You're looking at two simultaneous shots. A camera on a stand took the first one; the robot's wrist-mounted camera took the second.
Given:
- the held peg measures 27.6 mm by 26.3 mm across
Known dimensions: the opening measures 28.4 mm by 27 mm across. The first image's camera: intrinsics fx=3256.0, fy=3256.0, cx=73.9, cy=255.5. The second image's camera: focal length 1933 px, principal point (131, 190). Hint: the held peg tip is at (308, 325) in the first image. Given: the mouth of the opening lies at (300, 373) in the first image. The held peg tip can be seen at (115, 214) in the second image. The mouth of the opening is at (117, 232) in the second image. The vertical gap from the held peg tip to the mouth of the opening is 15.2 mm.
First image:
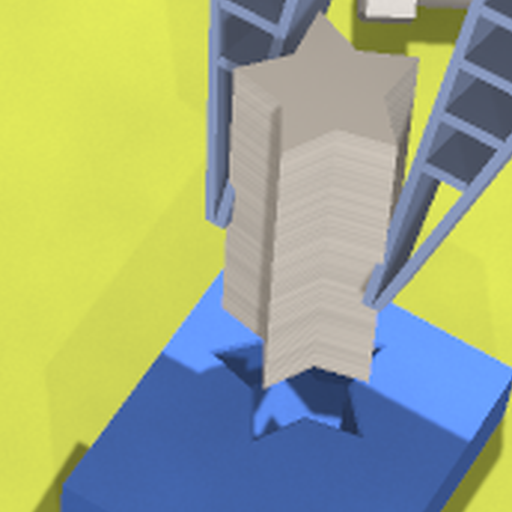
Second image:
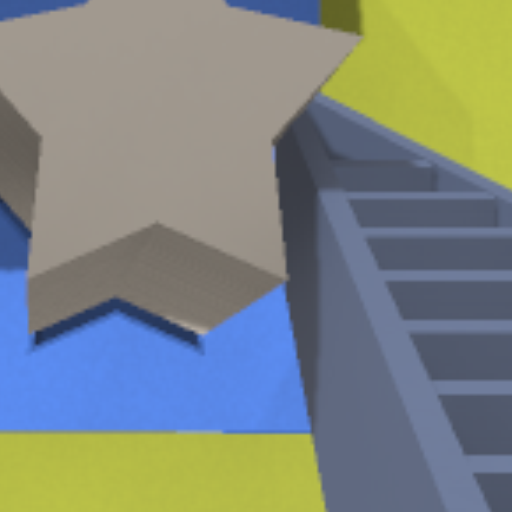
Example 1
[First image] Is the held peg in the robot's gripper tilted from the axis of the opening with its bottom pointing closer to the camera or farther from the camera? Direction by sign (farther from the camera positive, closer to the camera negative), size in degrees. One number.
-1.2
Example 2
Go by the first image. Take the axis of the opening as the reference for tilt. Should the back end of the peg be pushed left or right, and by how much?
Right, 2.6°
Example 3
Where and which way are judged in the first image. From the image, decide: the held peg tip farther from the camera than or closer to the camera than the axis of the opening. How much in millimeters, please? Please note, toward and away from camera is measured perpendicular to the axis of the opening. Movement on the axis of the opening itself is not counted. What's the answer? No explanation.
0 mm
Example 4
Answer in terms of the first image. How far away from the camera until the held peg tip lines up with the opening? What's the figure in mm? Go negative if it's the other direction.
0
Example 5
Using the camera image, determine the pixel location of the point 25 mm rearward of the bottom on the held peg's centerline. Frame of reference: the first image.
(316, 237)
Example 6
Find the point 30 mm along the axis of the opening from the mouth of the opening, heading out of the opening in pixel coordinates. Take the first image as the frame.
(317, 276)
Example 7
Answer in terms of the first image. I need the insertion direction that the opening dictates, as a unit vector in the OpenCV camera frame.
[-0.03, 0.55, 0.84]
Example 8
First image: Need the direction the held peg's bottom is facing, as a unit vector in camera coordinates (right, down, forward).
[0.01, 0.57, 0.82]
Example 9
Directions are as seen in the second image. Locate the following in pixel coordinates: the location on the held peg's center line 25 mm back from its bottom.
(128, 180)
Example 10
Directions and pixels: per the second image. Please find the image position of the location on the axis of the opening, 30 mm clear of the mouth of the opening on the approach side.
(114, 195)
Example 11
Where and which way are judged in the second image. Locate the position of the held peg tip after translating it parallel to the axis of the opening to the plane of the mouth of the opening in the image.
(117, 232)
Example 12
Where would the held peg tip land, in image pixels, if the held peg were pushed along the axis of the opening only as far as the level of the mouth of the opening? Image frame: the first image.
(300, 373)
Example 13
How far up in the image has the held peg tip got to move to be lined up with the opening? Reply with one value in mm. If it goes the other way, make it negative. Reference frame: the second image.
0
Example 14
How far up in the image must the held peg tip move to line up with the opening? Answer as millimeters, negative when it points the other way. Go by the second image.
0
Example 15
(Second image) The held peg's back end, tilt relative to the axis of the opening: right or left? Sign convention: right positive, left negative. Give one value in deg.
2.9
